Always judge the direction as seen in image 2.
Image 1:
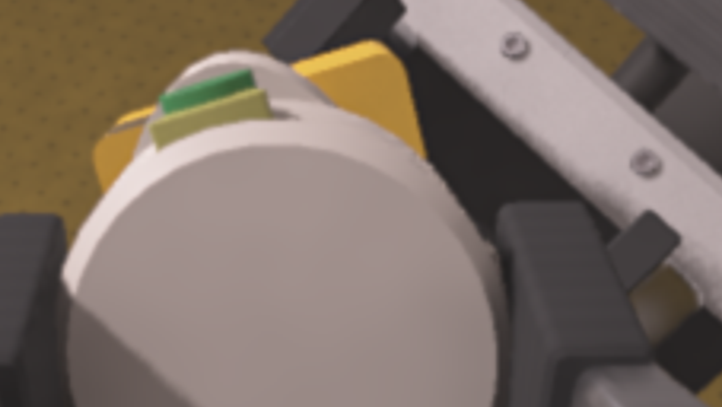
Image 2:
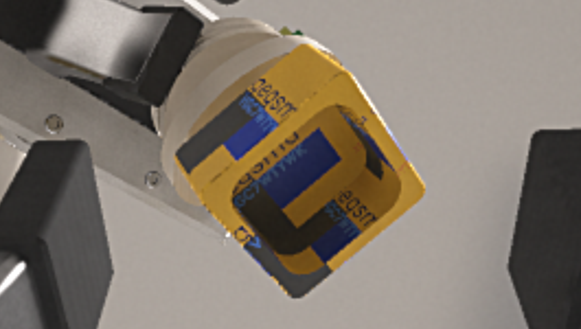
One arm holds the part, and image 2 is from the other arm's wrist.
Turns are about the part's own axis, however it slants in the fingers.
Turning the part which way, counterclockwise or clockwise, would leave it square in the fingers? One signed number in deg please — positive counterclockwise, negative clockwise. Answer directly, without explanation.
15
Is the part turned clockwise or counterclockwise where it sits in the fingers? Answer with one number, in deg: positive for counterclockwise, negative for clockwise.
-15
